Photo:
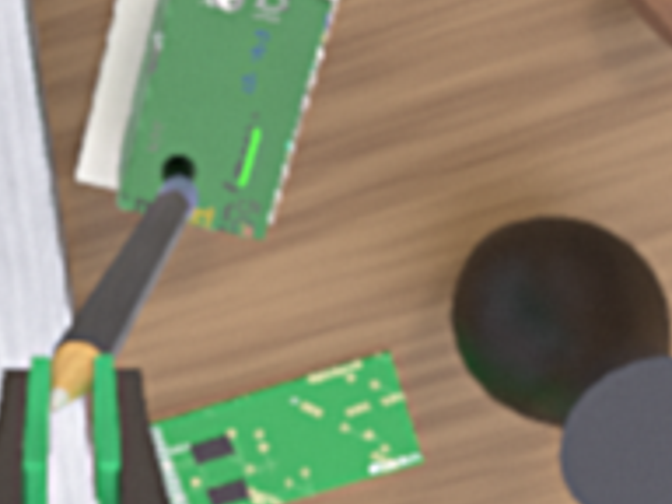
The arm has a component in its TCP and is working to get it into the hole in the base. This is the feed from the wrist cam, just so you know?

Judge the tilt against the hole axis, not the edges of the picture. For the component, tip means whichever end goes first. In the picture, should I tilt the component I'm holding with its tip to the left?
Yes
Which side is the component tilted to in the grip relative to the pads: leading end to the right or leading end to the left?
right
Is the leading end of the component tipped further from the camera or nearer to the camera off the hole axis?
further
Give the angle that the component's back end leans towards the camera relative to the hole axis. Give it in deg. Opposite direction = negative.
6.6
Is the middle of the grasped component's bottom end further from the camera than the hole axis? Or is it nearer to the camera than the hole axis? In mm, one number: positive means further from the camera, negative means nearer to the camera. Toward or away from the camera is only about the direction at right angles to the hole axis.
-3.8
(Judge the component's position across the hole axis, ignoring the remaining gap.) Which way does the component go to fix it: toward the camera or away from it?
Away from the camera, 3.8 mm.
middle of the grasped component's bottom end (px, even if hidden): (179, 195)
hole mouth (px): (178, 171)
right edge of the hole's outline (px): (197, 169)
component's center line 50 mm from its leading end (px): (139, 262)
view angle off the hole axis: 16.1 deg
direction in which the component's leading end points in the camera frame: [0.19, -0.27, 0.94]
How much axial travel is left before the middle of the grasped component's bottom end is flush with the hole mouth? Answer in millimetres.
Can't tell exactly from this far: about 11 to 39 mm. A closer look would settle it.
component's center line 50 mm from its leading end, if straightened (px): (192, 294)
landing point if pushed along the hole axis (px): (174, 154)
